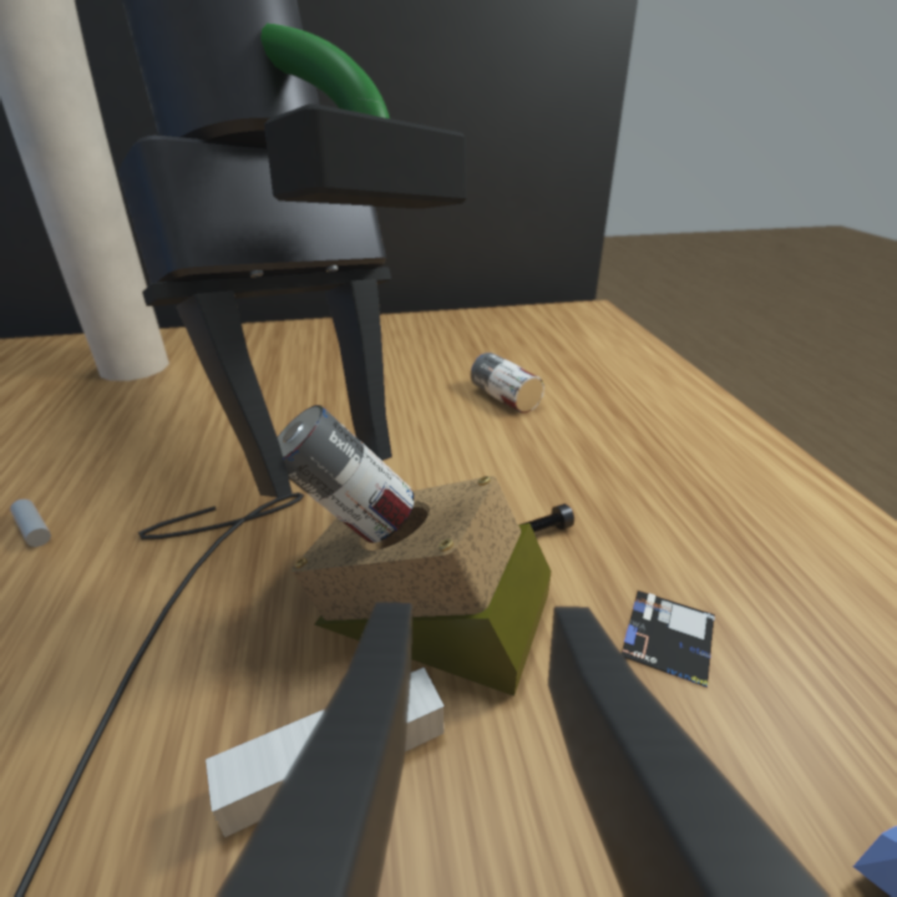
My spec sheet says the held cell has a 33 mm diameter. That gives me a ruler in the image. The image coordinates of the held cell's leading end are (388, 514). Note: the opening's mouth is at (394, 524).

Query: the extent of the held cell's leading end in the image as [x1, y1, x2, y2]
[362, 486, 414, 543]

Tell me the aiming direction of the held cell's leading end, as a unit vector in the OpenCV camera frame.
[0.60, 0.63, 0.49]

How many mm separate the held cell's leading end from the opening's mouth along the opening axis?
7 mm

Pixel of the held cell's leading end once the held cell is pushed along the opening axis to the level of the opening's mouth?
(394, 524)

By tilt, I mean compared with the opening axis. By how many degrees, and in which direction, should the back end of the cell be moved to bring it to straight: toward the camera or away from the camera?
8°, away from the camera

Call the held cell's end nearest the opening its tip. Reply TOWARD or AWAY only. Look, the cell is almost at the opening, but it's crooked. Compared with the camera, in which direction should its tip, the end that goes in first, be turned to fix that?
TOWARD

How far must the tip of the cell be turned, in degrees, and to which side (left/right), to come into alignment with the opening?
17 degrees, left

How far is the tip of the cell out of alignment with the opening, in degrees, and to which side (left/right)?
17 degrees, right

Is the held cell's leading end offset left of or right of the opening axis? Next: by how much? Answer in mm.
0 mm
